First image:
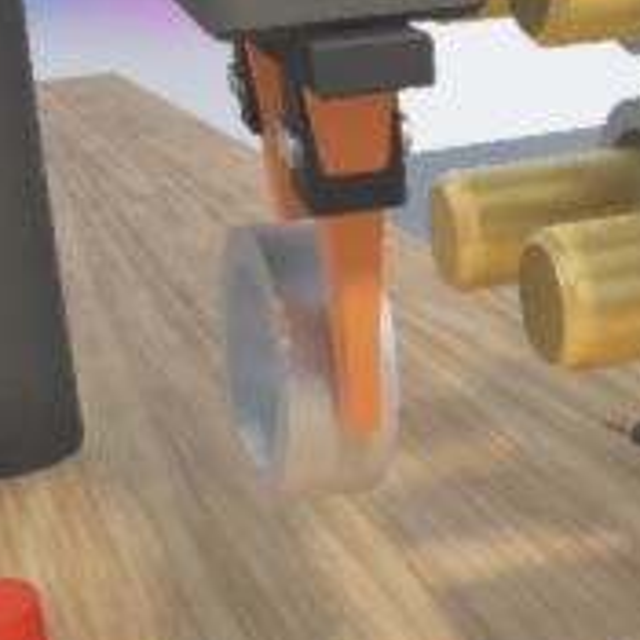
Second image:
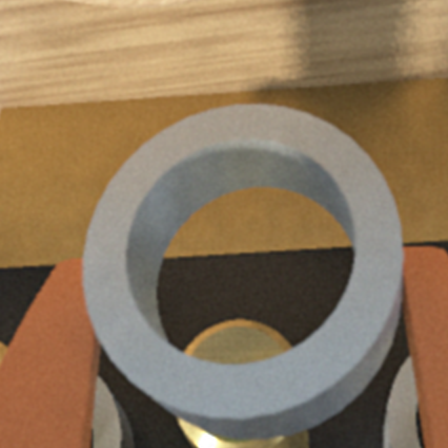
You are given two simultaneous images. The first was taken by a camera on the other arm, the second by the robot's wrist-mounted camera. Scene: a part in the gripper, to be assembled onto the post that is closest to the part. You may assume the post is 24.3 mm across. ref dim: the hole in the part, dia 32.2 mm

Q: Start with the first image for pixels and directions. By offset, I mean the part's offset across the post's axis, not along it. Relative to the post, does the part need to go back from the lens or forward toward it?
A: Forward toward the lens, 7.4 mm.

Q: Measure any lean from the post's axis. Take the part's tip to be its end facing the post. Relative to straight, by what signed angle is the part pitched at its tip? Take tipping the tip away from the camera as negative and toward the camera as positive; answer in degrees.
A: -5.8°

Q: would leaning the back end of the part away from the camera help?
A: yes

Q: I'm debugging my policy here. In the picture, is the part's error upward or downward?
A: Downward

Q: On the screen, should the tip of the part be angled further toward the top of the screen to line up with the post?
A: Yes

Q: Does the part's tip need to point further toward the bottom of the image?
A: No

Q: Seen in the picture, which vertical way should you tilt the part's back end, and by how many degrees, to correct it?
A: Down, 3.1°
